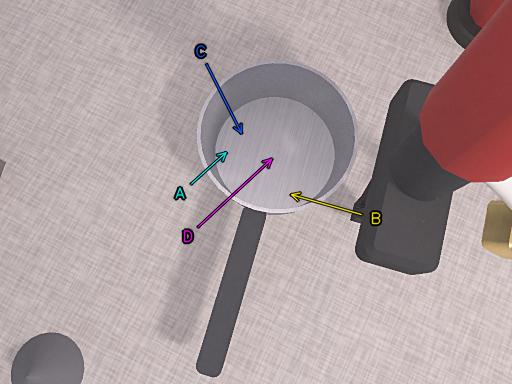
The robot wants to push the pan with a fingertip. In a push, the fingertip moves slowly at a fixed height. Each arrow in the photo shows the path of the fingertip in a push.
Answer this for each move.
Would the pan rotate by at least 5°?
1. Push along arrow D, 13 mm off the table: No.
